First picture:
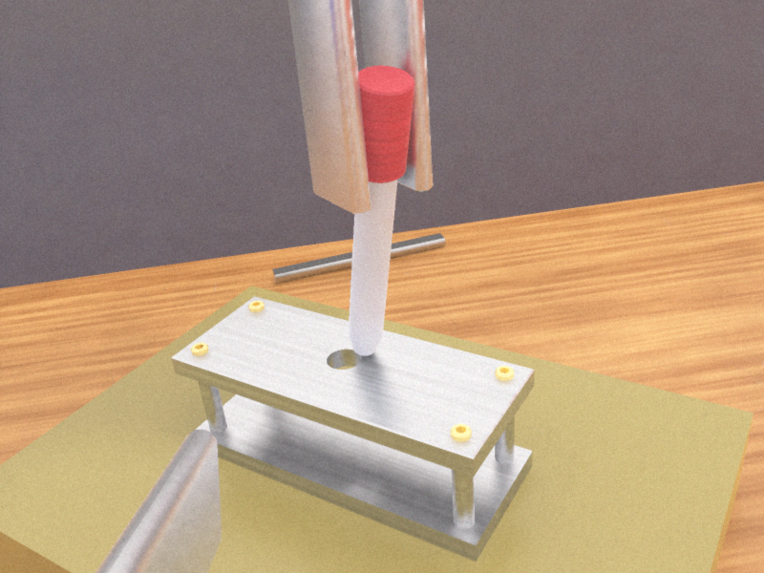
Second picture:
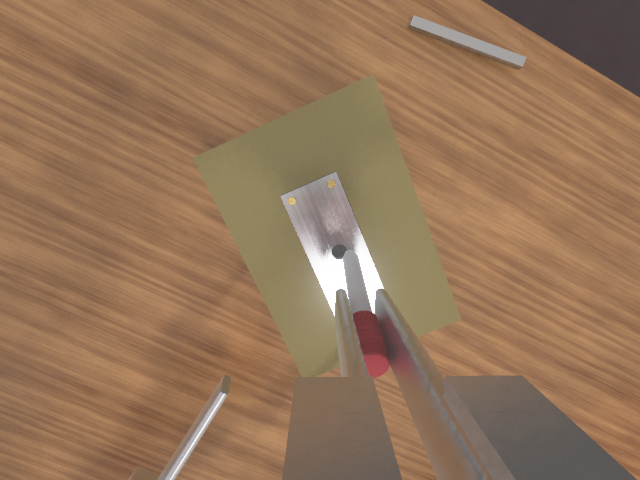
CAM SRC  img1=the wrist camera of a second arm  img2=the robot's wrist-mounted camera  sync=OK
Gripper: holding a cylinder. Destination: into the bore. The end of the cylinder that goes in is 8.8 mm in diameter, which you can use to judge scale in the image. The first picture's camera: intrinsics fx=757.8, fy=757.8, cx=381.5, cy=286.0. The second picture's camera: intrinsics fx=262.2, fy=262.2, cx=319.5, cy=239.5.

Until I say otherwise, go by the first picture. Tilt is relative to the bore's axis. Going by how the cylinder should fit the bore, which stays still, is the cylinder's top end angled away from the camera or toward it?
The top end is angled 13 degrees toward the camera.
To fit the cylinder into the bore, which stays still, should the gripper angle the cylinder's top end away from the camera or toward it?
Angle the top end 13 degrees away from the camera.
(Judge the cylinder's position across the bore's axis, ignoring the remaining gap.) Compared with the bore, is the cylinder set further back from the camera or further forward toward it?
Further back
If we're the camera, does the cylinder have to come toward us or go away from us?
toward us
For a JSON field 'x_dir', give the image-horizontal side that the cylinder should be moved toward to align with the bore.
left
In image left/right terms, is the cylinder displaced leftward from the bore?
No
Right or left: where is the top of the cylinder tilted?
right
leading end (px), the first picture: (364, 347)
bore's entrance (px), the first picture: (344, 359)
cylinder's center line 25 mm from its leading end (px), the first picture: (369, 275)
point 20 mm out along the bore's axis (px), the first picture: (335, 292)
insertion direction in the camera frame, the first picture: [0.08, 0.87, 0.49]
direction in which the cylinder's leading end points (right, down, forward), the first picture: [-0.07, 0.74, 0.67]
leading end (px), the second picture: (349, 254)
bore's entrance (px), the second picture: (339, 251)
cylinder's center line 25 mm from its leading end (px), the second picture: (354, 278)
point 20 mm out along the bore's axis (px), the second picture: (342, 260)
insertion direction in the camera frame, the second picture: [0.00, -0.18, 0.98]
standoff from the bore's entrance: 0.15 cm
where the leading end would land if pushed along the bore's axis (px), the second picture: (349, 253)
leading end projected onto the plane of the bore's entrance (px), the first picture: (365, 352)
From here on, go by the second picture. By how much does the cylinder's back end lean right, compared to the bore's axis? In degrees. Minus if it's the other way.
-1
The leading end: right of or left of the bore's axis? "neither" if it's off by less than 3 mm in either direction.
right
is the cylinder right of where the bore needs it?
yes
